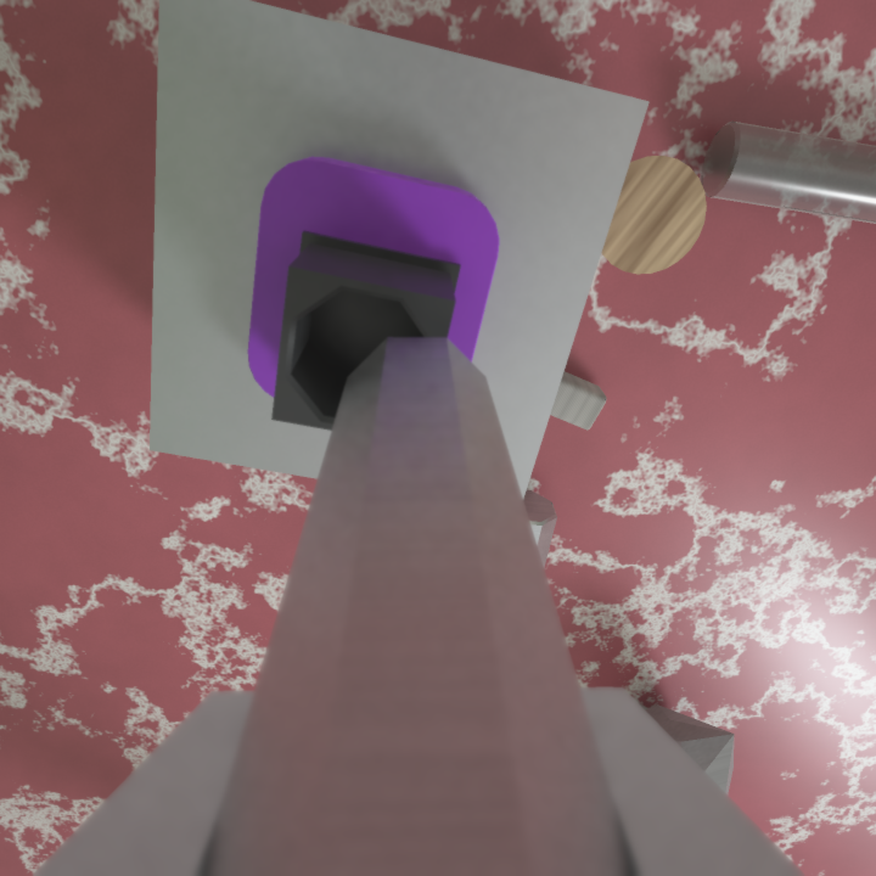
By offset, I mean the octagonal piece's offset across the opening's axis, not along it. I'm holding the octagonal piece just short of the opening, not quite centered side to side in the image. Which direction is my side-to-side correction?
Leftward.
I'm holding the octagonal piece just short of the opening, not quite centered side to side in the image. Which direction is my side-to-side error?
Rightward.
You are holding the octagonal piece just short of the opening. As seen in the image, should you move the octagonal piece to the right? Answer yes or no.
No
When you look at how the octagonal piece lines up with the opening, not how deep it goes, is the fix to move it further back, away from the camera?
No
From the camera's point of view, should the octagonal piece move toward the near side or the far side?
Toward the near side.
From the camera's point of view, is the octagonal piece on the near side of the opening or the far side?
The far side.
